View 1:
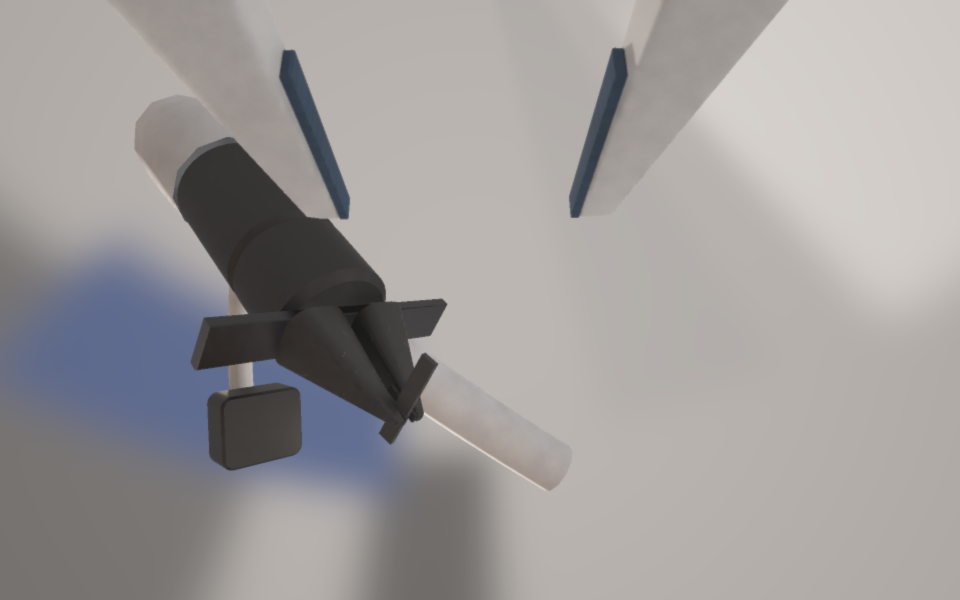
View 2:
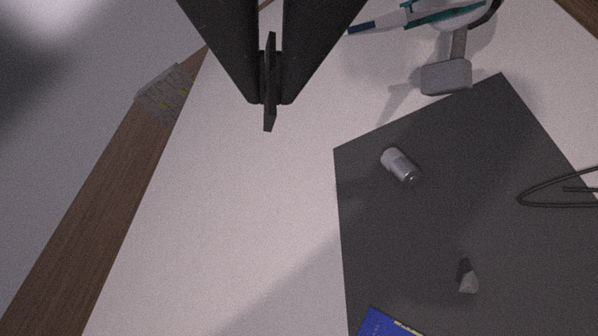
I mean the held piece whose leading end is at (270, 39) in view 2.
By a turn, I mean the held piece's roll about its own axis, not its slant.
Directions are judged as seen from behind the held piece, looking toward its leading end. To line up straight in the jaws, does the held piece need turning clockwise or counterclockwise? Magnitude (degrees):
13° counterclockwise
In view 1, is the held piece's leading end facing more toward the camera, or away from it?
toward
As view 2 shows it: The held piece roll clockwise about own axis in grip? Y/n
yes
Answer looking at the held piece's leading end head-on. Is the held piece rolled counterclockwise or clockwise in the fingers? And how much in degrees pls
13° counterclockwise
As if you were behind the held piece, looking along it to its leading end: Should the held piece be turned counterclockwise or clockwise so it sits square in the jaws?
counterclockwise
